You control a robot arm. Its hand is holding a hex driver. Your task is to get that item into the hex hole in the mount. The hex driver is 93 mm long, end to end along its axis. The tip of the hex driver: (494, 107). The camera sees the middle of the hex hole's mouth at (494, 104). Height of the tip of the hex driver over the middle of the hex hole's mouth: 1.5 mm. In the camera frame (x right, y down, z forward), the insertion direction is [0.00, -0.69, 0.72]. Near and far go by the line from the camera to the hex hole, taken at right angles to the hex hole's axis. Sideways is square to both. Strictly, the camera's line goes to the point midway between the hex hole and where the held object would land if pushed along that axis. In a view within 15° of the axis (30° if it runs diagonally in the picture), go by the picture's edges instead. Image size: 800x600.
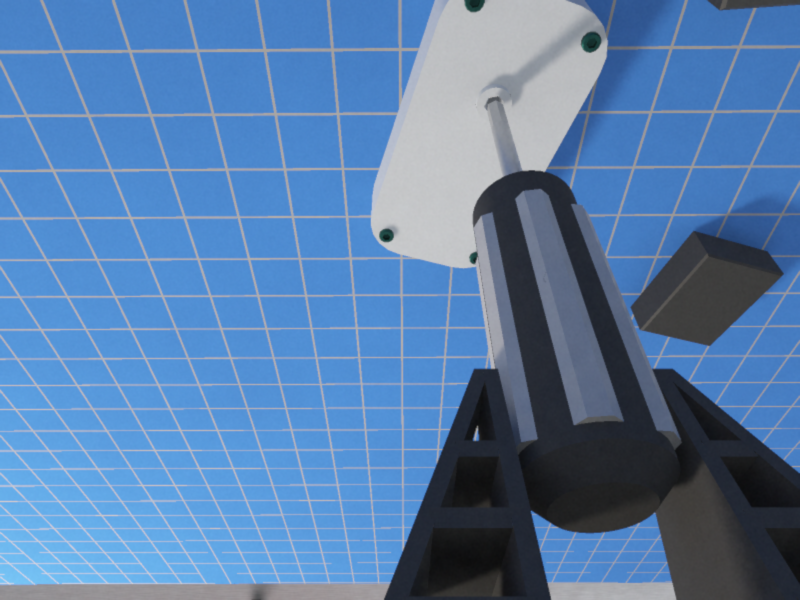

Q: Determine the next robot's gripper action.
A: Roll the hex driver 18 degrees clockwise, as seen from its tail end. Then slide it straight in.
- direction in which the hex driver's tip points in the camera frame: [0.00, -0.69, 0.72]
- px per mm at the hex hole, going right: 4.6
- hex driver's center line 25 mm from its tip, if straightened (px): (510, 167)
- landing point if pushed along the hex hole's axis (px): (494, 104)
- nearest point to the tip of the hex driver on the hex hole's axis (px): (495, 107)
